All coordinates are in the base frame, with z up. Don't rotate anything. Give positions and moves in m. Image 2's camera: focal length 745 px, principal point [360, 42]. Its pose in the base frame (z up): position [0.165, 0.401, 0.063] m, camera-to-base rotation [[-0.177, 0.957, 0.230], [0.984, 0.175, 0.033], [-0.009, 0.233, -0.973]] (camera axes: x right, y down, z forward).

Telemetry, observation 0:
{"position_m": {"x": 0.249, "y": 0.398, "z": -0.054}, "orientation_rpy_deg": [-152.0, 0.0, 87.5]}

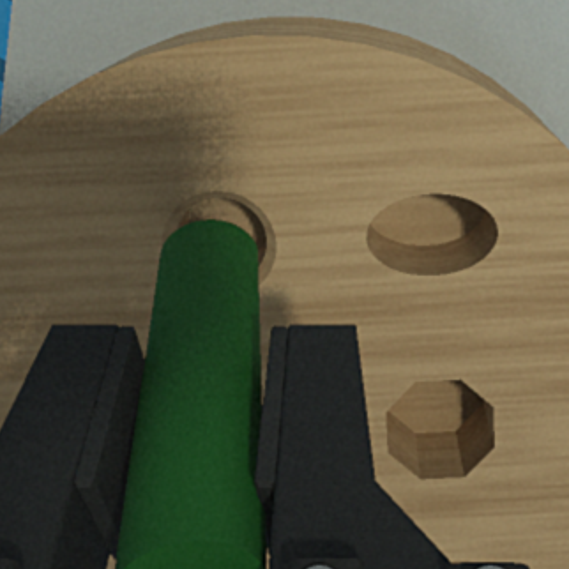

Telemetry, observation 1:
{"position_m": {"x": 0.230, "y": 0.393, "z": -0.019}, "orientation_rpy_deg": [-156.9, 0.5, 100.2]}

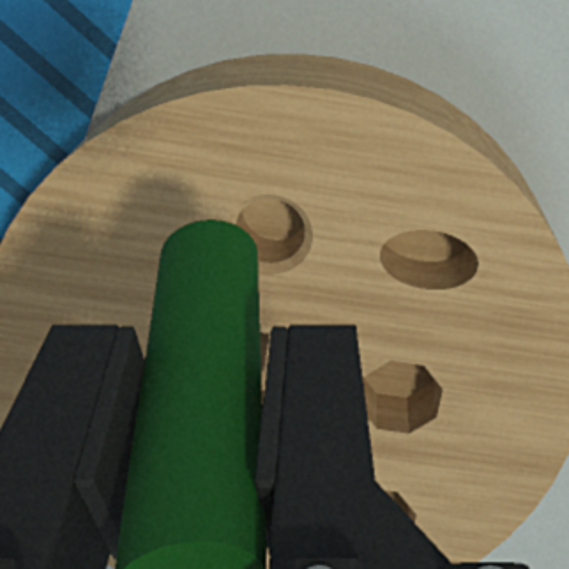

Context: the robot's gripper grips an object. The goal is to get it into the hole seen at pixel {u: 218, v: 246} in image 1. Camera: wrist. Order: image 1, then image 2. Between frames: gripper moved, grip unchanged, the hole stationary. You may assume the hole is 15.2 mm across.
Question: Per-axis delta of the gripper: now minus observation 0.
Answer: {"x": -0.019, "y": -0.005, "z": 0.035}
